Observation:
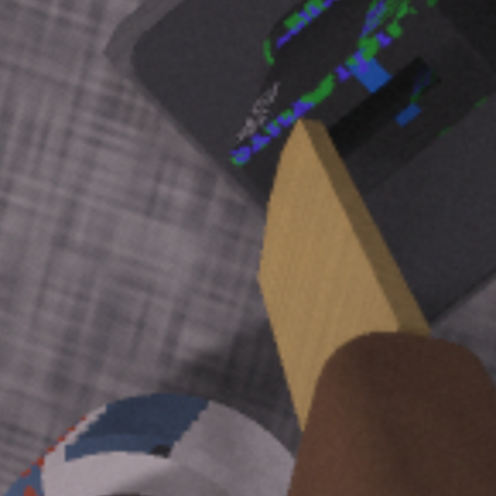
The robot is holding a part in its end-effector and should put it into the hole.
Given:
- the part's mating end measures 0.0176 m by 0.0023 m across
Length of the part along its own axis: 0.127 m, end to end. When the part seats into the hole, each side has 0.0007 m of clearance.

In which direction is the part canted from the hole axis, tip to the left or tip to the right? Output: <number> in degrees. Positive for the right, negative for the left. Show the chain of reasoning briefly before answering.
Tip at x=281, y=178
50 mm back along its center line: x=350, y=359
If it were straight, that would be at x=195, y=411
The difference has a component of 132.8 px to the right
At about 12.69 px/mm, that's 132.8 / 12.69 = 10.5 mm
Its rear end leans asin(10.5 / 50) = 12° that way, so its tip points to the left
Final answer: -12
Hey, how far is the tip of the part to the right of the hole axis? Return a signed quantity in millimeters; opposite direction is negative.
-6.7
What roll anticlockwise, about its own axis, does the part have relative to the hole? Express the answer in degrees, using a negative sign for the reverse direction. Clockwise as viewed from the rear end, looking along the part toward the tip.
34
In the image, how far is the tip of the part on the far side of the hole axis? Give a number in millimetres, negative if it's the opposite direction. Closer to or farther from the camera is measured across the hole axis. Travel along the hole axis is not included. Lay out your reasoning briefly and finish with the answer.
Tip at x=281, y=178, hole at x=364, y=120
Gap along the axis ≈ 4.4 mm
Pushed straight in, it lands at x=286, y=163
Its miss has a component of 64.2 px further from the camera
Scale that way ≈ 8.51 px/mm
Offset = 64.2 / 8.51 = 7.5 mm
Final answer: 7.5
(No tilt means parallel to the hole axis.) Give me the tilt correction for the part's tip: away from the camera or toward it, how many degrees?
Toward the camera, 9°
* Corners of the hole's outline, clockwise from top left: x=288, y=160, x=419, y=54, x=442, y=80, x=311, y=185
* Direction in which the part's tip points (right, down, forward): [-0.26, -0.23, 0.94]
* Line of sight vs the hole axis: 20 degrees
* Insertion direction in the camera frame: [-0.02, -0.31, 0.95]
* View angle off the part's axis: 18 degrees
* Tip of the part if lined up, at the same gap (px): x=361, y=134
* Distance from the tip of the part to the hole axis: 10.1 mm
